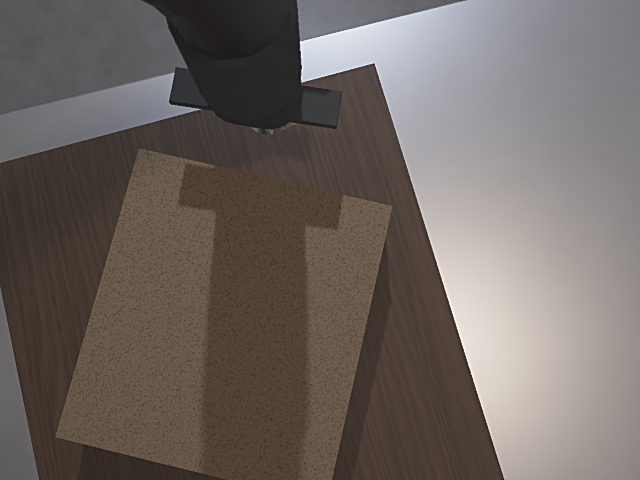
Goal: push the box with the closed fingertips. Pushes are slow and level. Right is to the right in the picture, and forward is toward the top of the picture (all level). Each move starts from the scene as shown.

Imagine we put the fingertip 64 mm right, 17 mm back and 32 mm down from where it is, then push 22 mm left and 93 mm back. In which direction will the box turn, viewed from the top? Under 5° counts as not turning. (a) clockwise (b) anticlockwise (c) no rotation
a

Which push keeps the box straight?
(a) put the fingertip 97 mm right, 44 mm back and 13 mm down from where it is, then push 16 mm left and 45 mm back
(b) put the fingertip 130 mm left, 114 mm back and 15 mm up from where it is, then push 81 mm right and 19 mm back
(b)

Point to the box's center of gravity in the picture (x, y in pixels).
(234, 319)
